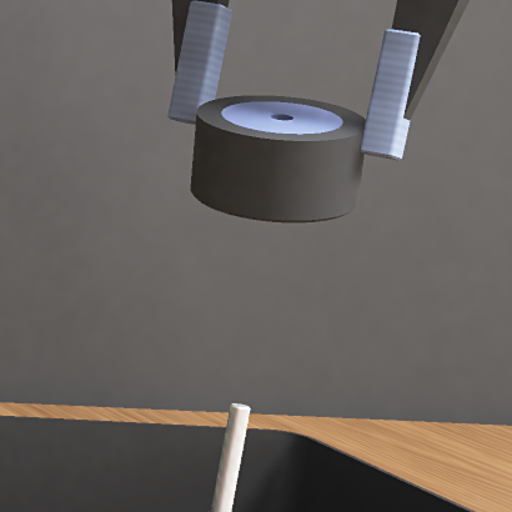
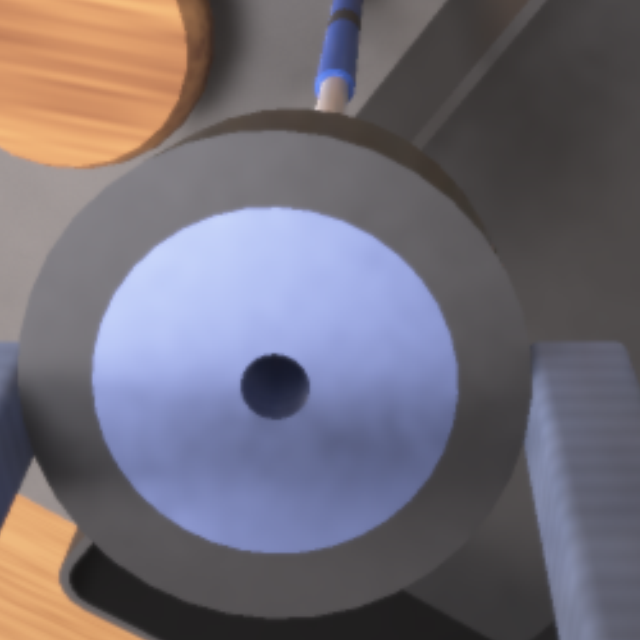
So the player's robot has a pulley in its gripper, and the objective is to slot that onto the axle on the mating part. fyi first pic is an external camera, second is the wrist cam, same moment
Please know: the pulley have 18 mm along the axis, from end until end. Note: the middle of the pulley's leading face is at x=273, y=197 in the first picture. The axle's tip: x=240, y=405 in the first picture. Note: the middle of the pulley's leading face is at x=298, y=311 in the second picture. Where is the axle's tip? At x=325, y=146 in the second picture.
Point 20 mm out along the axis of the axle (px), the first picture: x=255, y=321
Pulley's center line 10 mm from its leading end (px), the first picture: x=278, y=154
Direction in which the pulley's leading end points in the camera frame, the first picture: [-0.05, 0.90, 0.43]
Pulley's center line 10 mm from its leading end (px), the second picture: x=287, y=347
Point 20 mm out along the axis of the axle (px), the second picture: x=316, y=206
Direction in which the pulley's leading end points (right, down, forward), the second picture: [0.00, -0.19, 0.98]
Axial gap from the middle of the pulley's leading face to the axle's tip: 48.9 mm
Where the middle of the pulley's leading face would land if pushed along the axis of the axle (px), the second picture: x=327, y=128
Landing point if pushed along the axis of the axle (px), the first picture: x=235, y=406
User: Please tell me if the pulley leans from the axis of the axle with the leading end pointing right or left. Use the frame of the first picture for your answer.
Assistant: Right
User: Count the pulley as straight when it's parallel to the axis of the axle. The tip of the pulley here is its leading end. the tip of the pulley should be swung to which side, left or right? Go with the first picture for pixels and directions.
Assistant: left
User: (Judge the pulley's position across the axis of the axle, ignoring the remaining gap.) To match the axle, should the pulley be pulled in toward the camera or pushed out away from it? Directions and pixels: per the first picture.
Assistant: Pushed out
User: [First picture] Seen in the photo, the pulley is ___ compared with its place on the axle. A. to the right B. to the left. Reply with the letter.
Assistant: B
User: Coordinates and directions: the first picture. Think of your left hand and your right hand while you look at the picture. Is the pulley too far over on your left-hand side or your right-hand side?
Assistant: It's too far over on the left-hand side.
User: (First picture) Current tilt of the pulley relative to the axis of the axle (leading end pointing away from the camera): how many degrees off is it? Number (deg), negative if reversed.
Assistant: 13
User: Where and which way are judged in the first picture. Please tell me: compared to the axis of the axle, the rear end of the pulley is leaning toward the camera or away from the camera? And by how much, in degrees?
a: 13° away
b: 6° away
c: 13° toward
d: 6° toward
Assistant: c
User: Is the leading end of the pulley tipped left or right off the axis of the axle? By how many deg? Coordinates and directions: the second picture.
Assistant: 2° right
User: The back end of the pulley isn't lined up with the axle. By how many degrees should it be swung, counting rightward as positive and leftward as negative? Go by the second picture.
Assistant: +2°
